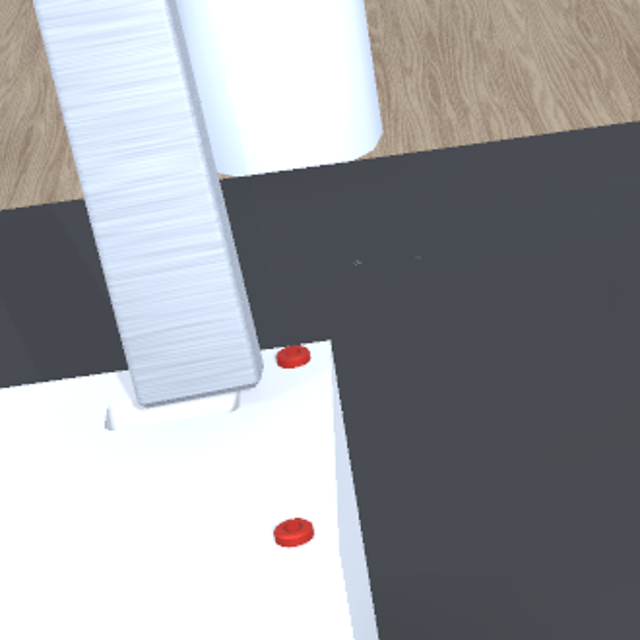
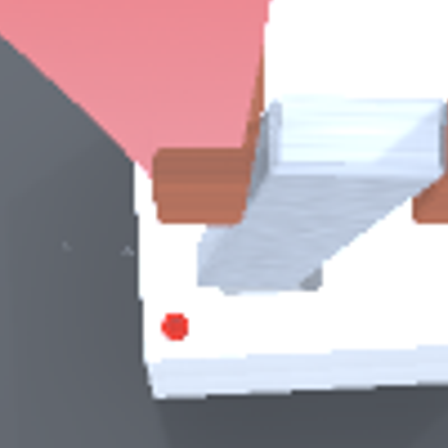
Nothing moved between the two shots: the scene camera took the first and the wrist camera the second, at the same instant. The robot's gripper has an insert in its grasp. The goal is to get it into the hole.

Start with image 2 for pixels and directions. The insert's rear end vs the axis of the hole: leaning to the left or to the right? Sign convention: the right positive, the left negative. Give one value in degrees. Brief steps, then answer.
Lower end at (245, 265)
50 mm back along its center line: (290, 214)
If it were straight, that would be at (263, 180)
The difference has a component of 26.3 px to the right
At about 7.55 px/mm, that's 26.3 / 7.55 = 3.5 mm
Its rear end leans asin(3.5 / 50) = 4° that way, so its lower end points to the left
So: 4
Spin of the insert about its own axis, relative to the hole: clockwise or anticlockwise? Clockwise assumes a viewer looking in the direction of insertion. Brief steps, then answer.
Across its lower end, its midline runs from (200, 265) to (289, 266)
Matched to the hole, that would run from (200, 267) to (289, 264)
So it's rolled about 3° clockwise
So: clockwise
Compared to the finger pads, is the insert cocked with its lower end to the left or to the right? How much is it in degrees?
4° left
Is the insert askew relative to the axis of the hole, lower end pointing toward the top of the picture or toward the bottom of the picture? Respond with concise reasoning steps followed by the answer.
Lower end at (245, 265)
50 mm back along its center line: (290, 214)
If it were straight, that would be at (263, 180)
The difference has a component of 33.7 px toward the bottom of the picture
At about 7.55 px/mm, that's 33.7 / 7.55 = 4.5 mm
Its rear end leans asin(4.5 / 50) = 5° that way, so its lower end points toward the top of the picture
So: up
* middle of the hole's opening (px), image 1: (173, 407)
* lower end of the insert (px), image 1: (203, 390)
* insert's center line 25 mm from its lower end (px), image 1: (162, 229)
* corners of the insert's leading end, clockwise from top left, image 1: (152, 394), (258, 373), (255, 387), (147, 408)
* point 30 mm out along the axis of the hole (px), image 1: (135, 216)
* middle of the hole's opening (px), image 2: (270, 266)
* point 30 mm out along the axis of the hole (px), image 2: (284, 221)
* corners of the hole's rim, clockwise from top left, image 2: (215, 244), (323, 238), (326, 289), (218, 295)
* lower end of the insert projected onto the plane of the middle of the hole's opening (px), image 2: (244, 268)
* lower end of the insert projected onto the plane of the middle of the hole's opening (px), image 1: (205, 402)
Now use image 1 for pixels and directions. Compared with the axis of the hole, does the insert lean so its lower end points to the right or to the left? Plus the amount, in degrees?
3° right
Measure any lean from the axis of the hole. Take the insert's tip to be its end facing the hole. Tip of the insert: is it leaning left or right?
Right.
